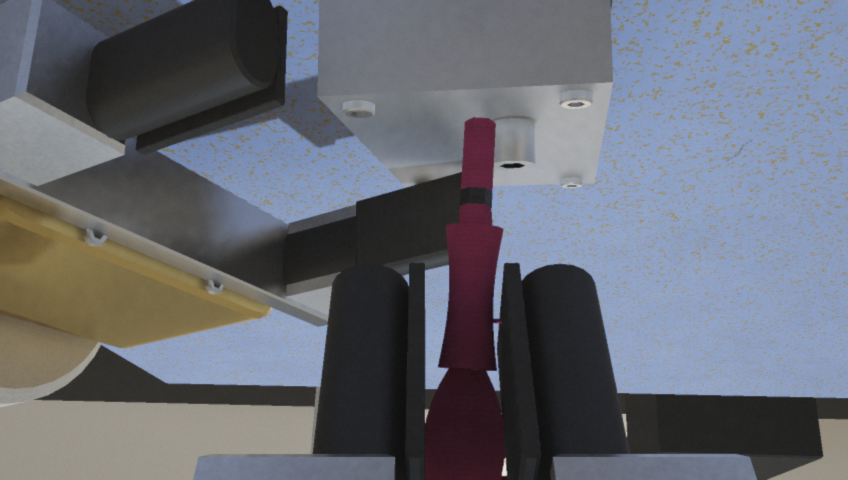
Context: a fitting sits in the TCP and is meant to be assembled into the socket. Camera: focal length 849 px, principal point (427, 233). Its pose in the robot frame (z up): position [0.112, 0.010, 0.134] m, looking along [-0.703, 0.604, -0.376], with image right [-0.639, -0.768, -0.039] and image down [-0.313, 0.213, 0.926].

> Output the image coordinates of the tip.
(480, 121)
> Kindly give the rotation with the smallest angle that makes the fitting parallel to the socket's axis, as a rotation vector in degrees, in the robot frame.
[1, -4, 1]
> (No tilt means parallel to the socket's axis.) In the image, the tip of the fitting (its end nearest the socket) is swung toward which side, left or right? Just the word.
right
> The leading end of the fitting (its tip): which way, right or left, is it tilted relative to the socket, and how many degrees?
Right, 3.3°
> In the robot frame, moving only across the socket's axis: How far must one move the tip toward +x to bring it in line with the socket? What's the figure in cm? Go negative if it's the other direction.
-2.75
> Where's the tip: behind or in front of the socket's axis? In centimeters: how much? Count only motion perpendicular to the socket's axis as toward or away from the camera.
3.11 cm in front
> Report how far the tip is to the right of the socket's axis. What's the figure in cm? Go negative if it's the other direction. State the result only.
-0.50
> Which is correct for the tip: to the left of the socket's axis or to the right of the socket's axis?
left
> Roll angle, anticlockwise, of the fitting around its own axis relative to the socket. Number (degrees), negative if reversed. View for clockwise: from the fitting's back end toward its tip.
-8.8
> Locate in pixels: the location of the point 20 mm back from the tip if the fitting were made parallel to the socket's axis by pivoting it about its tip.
(481, 260)
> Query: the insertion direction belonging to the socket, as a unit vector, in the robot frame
[0.21, -0.13, -0.97]
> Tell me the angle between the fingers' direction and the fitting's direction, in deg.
37.2
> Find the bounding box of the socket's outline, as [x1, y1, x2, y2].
[499, 163, 525, 168]
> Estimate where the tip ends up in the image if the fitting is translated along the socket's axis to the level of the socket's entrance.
(480, 119)
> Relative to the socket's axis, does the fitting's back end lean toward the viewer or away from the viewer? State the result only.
toward
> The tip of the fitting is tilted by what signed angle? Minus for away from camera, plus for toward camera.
-3.0°
